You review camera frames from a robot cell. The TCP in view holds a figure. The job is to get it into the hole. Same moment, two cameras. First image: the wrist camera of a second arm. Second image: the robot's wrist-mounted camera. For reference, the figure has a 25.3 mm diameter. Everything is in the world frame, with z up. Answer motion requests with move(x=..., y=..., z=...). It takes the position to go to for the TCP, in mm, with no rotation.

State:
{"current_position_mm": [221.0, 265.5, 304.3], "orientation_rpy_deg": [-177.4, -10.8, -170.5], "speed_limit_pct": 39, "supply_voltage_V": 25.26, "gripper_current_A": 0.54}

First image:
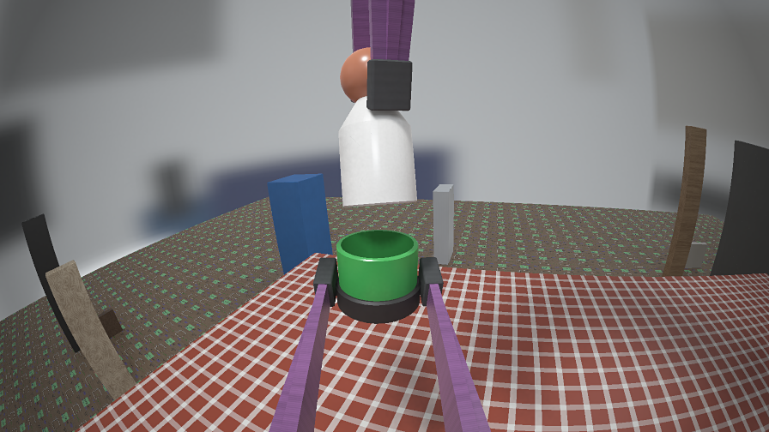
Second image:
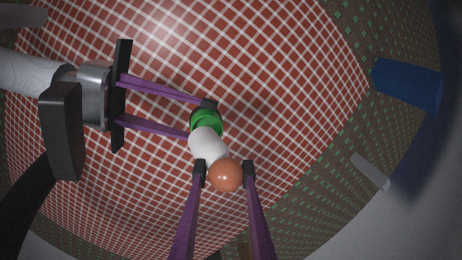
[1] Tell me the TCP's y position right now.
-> 265.5 mm
